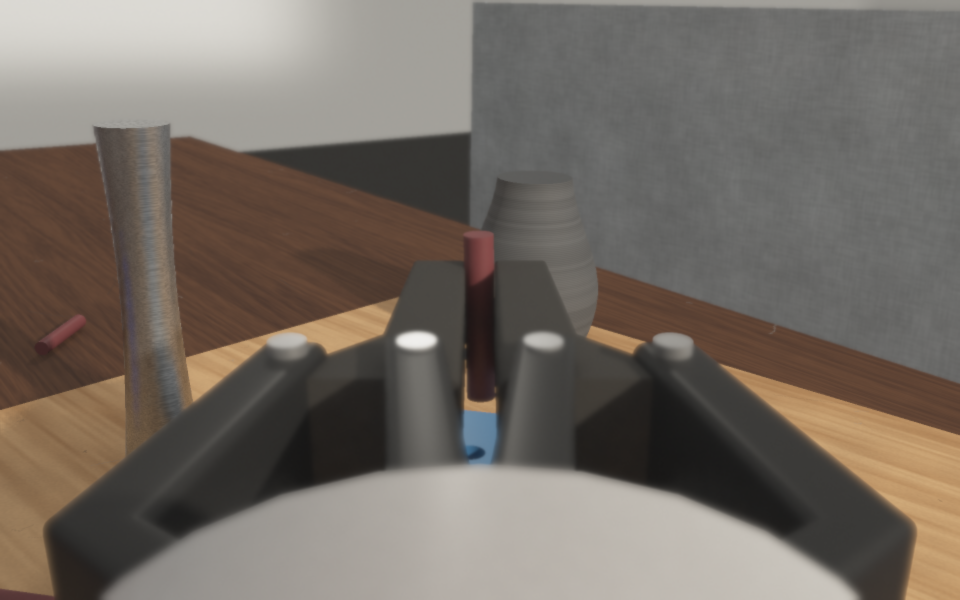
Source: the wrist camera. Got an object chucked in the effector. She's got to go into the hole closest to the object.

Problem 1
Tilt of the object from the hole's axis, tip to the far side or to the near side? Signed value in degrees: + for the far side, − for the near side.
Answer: 0
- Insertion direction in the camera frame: [-0.02, 0.95, 0.31]

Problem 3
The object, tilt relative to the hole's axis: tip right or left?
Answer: Right
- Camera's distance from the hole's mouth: 15.8 cm
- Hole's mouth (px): [469, 452]
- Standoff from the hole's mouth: 10.3 mm
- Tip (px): [481, 396]
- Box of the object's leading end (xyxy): [466, 390, 495, 402]
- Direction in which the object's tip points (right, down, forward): [0.01, 0.95, 0.31]
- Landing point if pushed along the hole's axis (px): [480, 452]

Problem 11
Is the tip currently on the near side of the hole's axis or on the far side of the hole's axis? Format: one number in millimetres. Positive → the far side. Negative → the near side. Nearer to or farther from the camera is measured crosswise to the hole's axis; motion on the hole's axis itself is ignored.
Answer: 0.0
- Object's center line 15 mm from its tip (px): [479, 310]
